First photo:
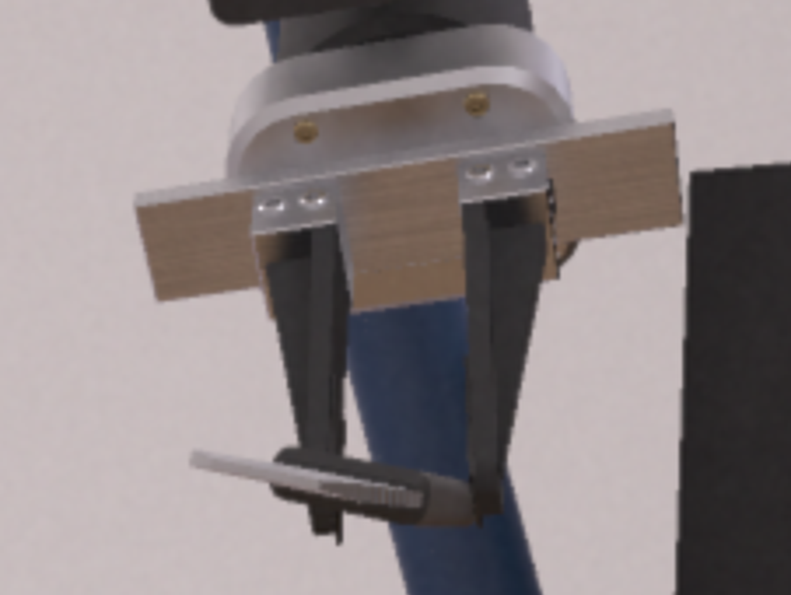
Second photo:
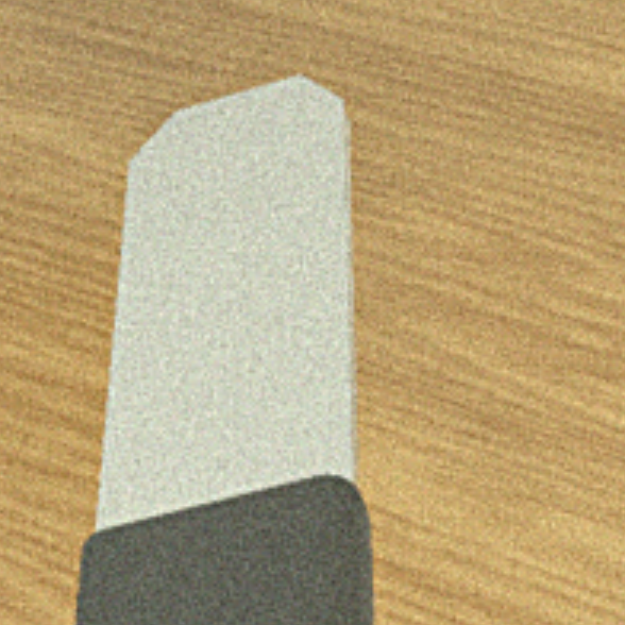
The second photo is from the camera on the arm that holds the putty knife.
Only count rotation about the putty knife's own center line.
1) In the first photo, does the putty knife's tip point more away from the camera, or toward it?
Toward

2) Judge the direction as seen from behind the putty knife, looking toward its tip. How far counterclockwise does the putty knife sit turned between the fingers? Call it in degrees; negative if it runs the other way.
19

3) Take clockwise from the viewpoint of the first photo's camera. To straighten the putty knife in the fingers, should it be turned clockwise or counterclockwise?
Counterclockwise

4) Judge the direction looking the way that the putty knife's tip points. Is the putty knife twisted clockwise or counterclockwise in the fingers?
Counterclockwise

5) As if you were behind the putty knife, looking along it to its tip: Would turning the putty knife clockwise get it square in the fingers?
Yes
